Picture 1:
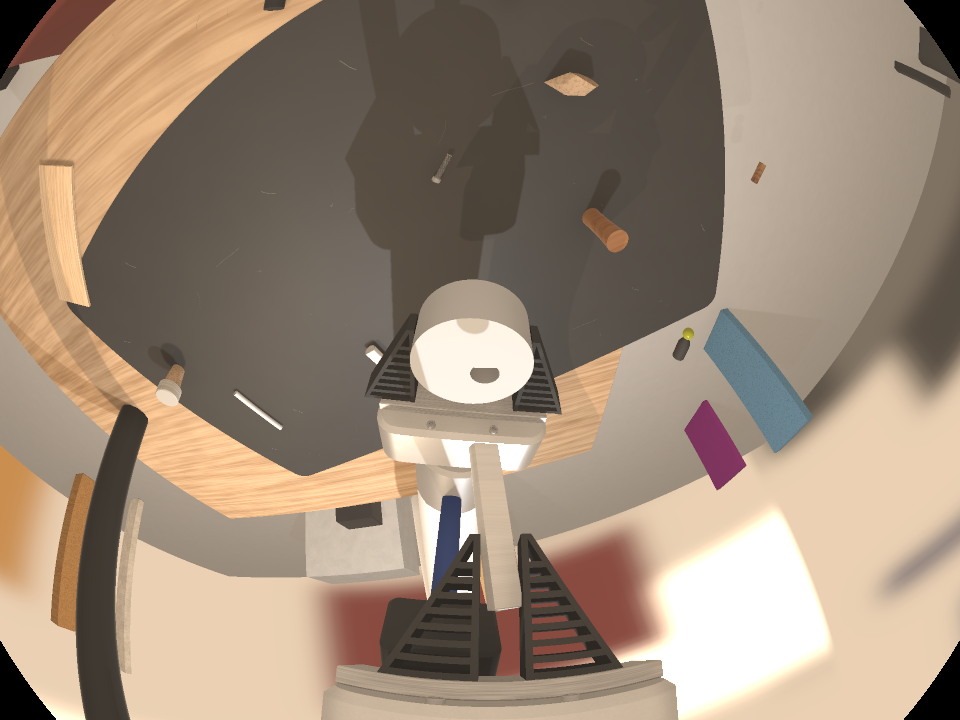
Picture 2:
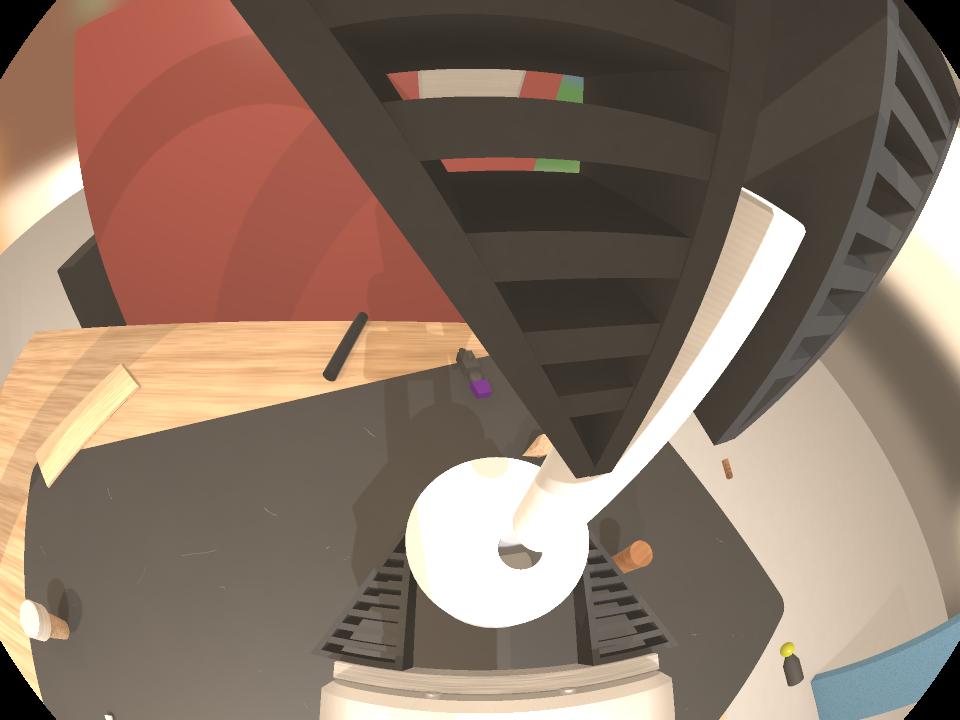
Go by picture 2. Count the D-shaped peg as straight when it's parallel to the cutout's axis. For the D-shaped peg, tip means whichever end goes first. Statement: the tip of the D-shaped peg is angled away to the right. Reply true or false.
false
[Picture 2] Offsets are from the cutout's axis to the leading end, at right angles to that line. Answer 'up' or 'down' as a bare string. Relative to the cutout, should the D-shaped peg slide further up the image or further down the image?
up
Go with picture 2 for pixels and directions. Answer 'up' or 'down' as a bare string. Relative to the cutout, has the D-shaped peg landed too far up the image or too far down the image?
down
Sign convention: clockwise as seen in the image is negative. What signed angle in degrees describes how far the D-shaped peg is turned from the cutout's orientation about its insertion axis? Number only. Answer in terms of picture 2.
-18
